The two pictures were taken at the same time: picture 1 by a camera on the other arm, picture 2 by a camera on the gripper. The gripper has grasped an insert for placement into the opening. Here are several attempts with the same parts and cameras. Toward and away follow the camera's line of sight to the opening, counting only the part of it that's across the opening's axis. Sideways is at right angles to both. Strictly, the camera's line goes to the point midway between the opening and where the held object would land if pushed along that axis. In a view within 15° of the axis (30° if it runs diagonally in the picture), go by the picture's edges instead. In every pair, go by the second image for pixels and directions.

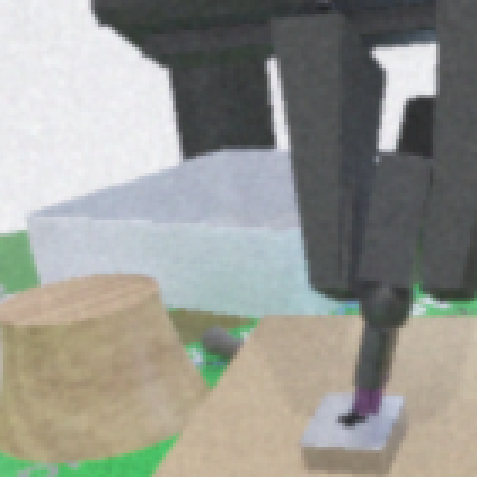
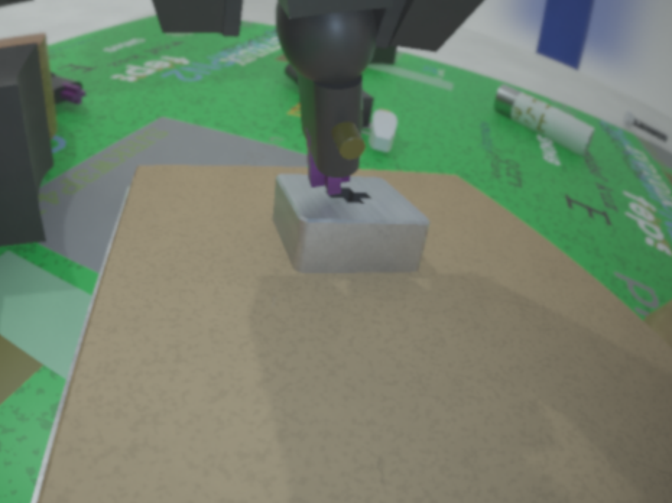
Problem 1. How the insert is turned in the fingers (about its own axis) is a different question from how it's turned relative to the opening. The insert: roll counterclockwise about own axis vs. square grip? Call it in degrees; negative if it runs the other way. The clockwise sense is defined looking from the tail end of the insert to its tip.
2.5
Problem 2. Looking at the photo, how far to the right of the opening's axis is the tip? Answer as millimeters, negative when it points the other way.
-3.4
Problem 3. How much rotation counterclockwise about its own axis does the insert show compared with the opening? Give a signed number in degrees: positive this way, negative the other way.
0.0
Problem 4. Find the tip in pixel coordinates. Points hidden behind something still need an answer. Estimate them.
[329, 180]
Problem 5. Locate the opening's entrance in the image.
[348, 194]
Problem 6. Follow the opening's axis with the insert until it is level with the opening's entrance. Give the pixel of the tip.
[327, 194]

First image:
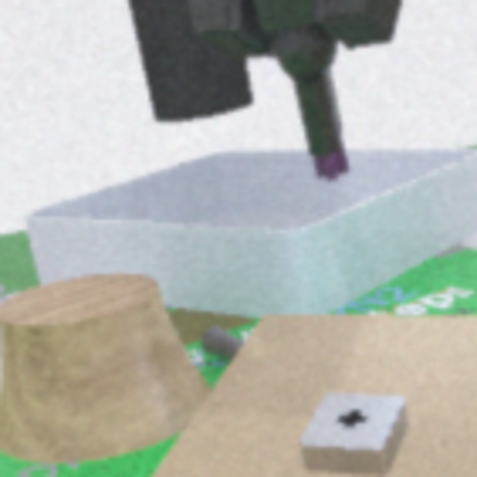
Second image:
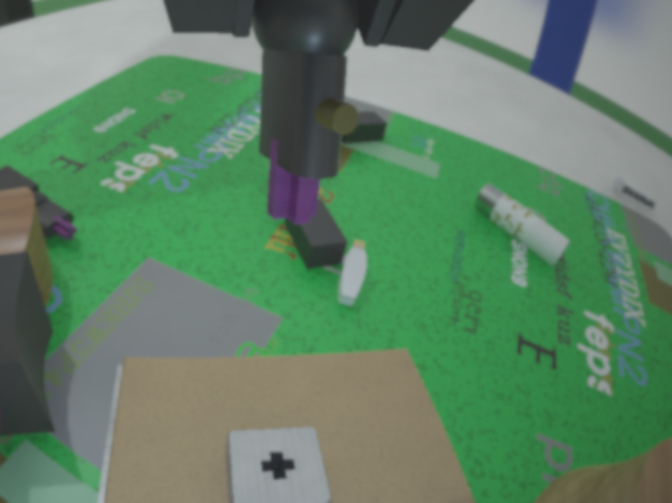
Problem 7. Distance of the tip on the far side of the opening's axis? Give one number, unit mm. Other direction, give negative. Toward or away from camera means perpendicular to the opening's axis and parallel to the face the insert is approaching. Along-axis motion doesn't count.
-1.9
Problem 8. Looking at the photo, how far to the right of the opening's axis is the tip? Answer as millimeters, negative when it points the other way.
-5.5
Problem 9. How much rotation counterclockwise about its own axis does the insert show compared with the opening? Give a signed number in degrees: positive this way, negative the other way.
13.5
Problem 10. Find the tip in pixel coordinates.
[291, 214]
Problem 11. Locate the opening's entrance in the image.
[278, 465]
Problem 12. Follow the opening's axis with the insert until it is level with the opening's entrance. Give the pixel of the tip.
[251, 467]

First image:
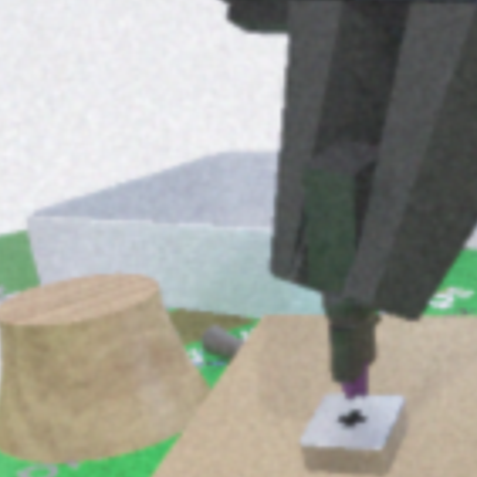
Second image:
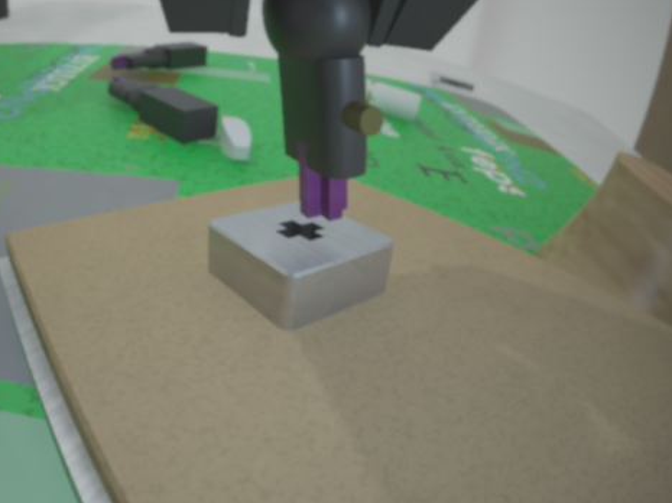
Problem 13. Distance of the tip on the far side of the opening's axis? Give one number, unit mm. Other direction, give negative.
-3.2
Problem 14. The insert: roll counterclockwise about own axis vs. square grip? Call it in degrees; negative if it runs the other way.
15.4
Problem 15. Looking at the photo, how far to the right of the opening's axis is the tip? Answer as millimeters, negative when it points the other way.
3.1
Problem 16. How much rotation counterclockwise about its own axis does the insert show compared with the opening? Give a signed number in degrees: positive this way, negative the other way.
-12.6
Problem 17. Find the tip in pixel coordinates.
[323, 211]
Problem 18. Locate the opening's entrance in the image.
[300, 229]
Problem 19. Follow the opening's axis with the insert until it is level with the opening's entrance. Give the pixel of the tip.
[320, 240]

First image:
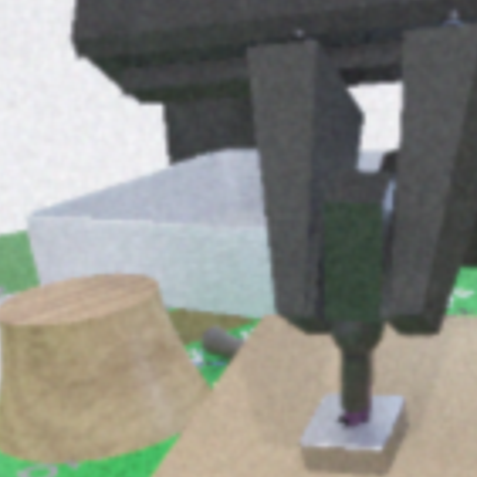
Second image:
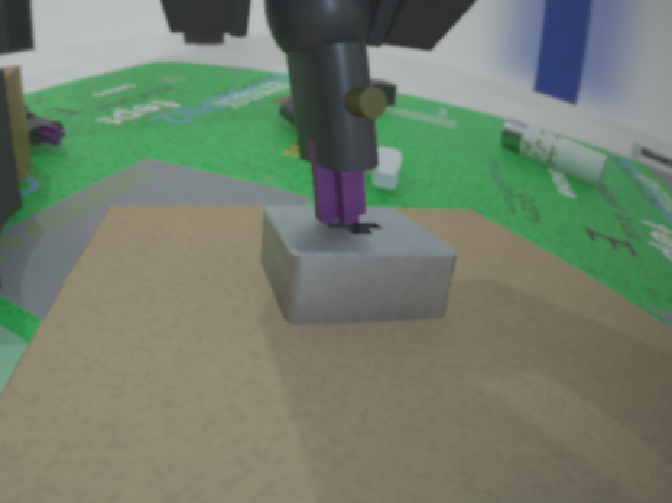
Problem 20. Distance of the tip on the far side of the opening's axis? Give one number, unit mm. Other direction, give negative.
0.3
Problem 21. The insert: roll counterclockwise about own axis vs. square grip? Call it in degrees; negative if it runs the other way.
7.4
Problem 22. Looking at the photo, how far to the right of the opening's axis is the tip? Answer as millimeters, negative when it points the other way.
-1.7
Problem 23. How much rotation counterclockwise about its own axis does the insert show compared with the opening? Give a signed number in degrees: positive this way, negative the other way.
7.4
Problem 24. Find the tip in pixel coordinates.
[341, 216]
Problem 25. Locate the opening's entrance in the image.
[353, 225]
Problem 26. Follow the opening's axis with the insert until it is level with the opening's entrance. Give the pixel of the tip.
[340, 223]

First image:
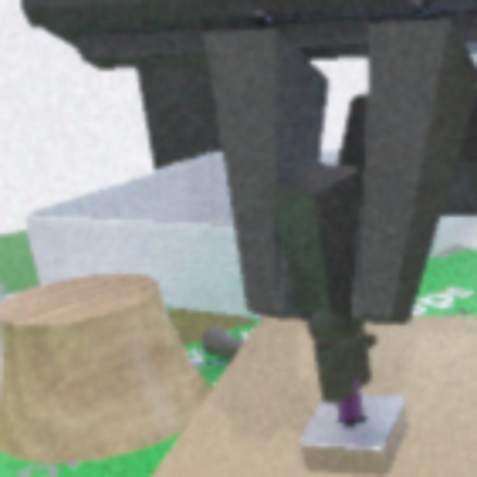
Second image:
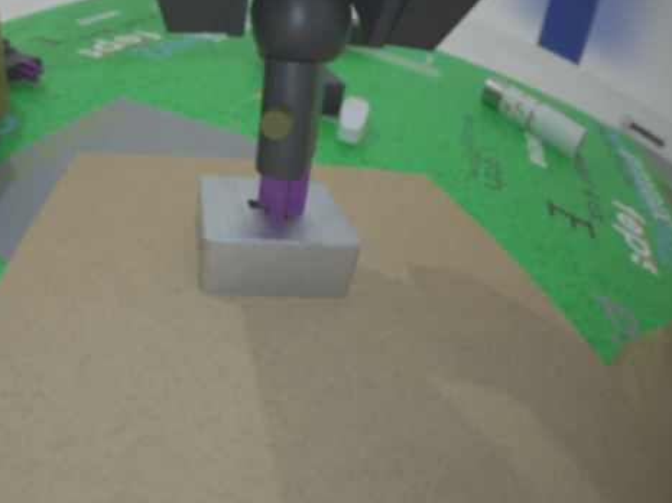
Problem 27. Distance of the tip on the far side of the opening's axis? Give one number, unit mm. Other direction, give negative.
-1.3
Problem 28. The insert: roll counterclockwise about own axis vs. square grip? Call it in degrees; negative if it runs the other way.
-23.2
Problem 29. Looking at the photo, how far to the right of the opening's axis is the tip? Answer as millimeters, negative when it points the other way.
1.1
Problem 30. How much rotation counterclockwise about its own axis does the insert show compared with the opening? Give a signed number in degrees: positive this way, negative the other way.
-23.0
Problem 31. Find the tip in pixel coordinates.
[280, 208]
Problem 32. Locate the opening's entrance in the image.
[273, 205]
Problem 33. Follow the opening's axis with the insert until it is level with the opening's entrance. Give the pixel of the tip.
[280, 210]

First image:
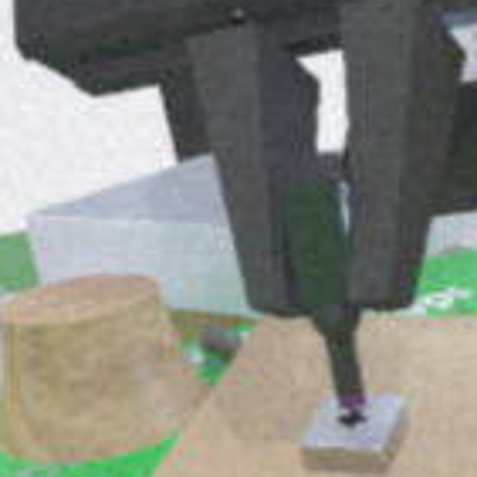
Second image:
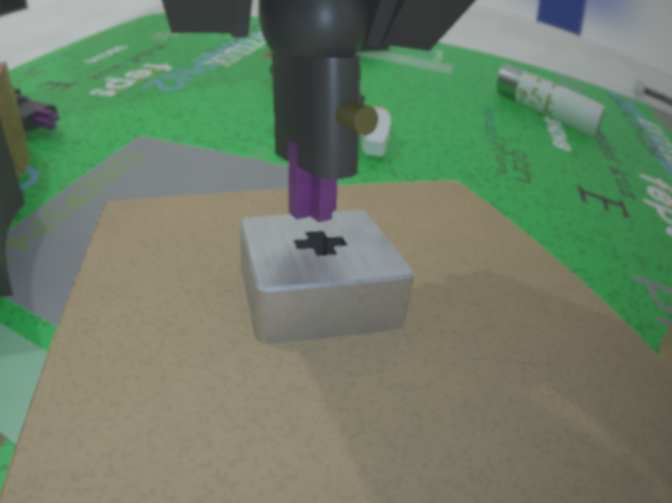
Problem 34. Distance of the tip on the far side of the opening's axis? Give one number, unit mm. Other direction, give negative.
0.3
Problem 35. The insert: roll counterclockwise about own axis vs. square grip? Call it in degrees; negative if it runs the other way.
17.4
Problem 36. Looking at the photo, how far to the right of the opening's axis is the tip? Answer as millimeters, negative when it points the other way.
-1.3
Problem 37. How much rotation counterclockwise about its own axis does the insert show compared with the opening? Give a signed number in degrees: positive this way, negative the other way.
17.3
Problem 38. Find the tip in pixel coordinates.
[312, 213]
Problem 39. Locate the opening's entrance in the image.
[320, 242]
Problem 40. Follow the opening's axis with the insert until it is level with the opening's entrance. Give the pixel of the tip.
[311, 241]
